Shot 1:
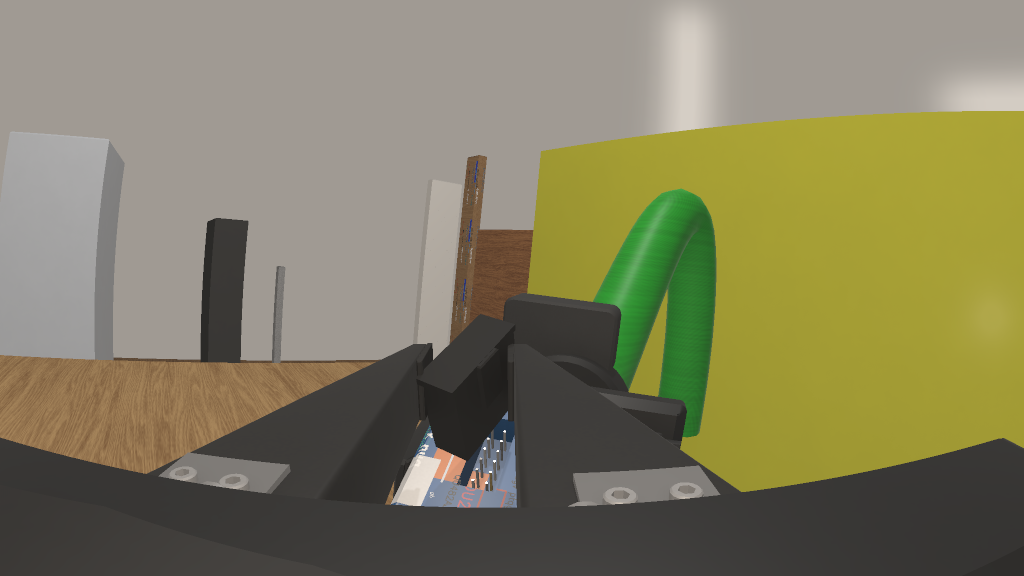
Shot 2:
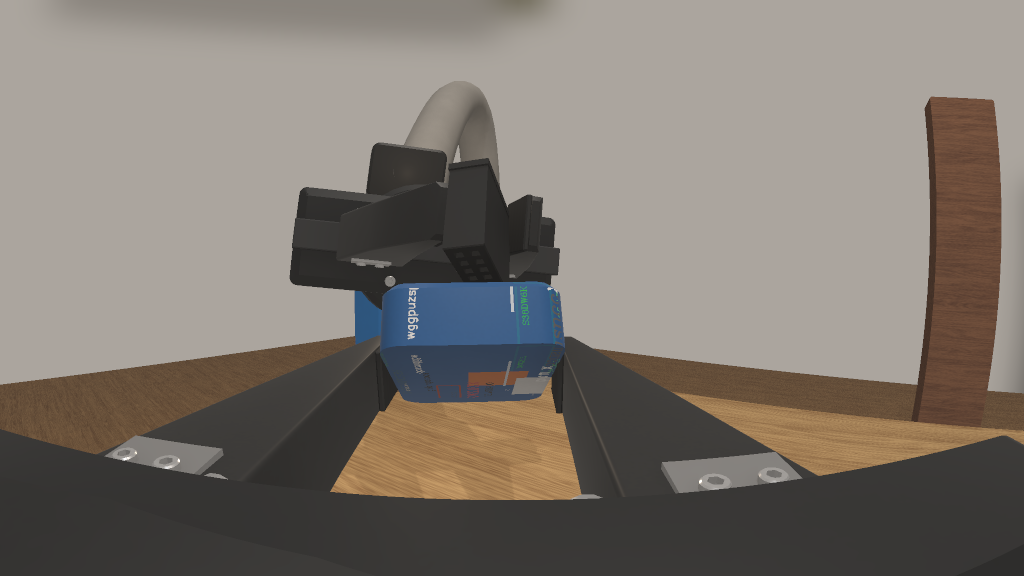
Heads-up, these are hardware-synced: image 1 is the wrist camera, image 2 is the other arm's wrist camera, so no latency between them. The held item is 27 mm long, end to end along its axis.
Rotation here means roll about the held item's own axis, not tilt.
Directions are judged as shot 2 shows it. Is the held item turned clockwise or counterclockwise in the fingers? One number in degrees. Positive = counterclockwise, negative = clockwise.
31

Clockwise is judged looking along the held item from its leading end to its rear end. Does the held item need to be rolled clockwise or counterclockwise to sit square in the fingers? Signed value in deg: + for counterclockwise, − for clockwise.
-31

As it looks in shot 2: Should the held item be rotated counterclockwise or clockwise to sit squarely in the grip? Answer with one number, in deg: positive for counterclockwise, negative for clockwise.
-31
